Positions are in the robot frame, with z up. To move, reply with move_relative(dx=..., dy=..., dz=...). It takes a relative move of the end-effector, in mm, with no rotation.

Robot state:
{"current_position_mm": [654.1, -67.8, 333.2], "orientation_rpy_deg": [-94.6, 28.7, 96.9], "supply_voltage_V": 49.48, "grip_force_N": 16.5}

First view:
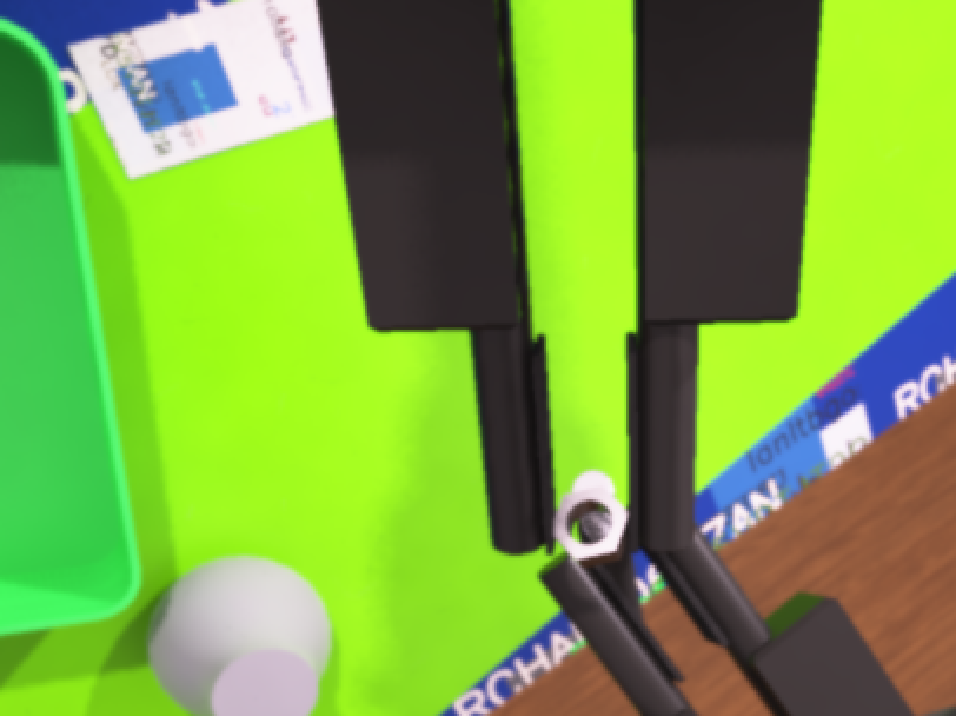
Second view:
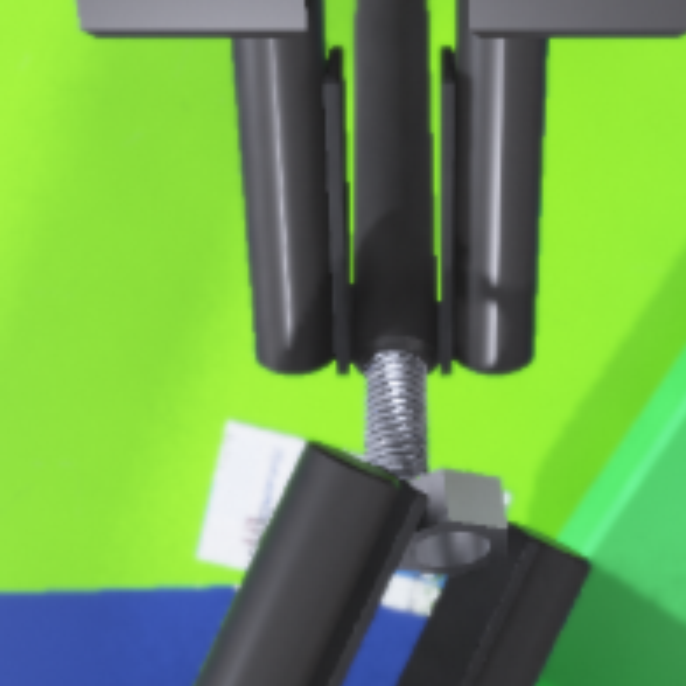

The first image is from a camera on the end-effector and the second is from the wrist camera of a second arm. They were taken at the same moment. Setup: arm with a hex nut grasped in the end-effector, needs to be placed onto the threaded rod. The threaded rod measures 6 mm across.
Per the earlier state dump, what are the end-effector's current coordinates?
[654.1, -67.8, 333.2]
